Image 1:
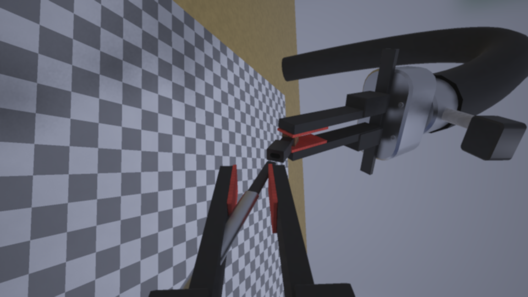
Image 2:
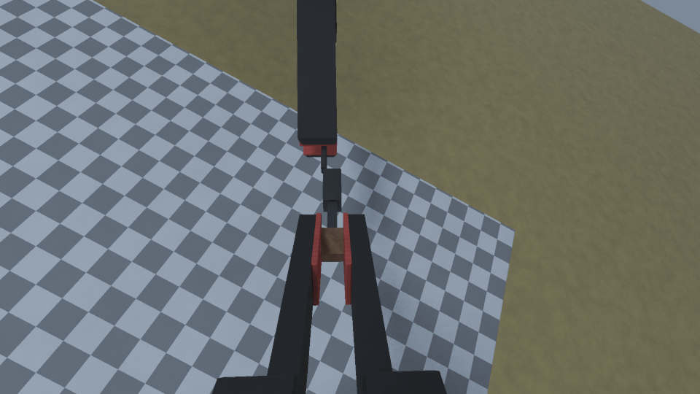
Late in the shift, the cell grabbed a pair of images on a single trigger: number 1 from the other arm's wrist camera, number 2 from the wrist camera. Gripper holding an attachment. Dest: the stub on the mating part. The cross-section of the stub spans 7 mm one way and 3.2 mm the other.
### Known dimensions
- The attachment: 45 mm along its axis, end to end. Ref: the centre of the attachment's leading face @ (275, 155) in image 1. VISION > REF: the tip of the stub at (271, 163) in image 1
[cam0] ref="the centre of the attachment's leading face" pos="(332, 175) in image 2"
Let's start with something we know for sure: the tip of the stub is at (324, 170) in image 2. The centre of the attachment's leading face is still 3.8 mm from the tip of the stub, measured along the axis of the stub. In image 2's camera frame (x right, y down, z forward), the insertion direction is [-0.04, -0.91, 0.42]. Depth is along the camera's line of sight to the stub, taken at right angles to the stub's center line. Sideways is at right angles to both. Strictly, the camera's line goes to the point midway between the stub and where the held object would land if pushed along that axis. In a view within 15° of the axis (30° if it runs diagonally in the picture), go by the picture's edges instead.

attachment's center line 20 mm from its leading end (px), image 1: (283, 145)
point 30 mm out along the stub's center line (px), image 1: (281, 146)
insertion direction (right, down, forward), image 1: [-0.30, 0.40, -0.87]
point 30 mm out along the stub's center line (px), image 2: (324, 223)
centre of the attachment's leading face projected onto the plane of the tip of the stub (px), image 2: (332, 169)
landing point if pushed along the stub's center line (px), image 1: (273, 158)

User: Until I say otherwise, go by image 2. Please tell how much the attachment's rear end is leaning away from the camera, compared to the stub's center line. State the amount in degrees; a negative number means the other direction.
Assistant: -4

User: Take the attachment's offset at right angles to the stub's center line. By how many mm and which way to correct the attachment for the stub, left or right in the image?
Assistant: 4 mm left

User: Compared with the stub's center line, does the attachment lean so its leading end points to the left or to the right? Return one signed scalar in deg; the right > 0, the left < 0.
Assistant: 1

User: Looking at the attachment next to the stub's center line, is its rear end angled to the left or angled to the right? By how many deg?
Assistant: 1° left

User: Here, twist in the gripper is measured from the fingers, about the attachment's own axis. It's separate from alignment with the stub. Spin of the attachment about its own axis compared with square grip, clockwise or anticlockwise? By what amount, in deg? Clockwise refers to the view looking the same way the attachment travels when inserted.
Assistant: 0°

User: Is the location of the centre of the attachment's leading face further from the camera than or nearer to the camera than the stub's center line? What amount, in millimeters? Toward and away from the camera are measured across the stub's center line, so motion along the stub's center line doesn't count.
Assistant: 2 mm nearer
